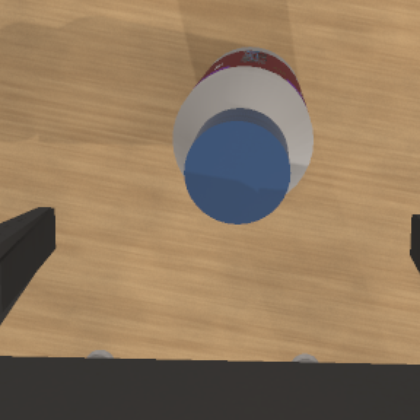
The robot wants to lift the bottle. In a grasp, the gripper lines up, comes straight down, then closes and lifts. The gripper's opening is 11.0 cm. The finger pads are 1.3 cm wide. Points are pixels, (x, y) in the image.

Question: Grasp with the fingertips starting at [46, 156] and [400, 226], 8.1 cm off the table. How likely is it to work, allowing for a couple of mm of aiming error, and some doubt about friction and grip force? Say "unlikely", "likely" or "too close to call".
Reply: unlikely
